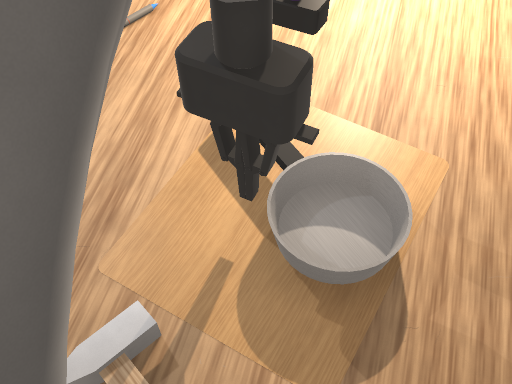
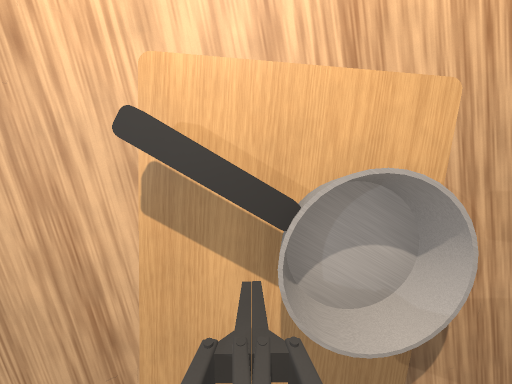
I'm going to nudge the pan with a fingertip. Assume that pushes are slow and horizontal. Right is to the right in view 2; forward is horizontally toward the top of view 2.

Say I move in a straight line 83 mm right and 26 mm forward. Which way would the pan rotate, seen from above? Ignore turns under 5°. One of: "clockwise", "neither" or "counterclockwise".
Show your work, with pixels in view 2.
The push goes from (251, 291) to (365, 256).
In view 2, it goes mostly right.
The center of mass is at (348, 246). Projected to the push's height, it's at (361, 257).
The push's line passes through the center of mass.
Pushing right, through the center of mass, slides it with almost no turn.
Answer: neither

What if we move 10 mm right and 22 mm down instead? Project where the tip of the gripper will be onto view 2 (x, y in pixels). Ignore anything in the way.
(263, 275)

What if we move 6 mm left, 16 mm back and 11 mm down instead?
(244, 301)

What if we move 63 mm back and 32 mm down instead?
(251, 332)
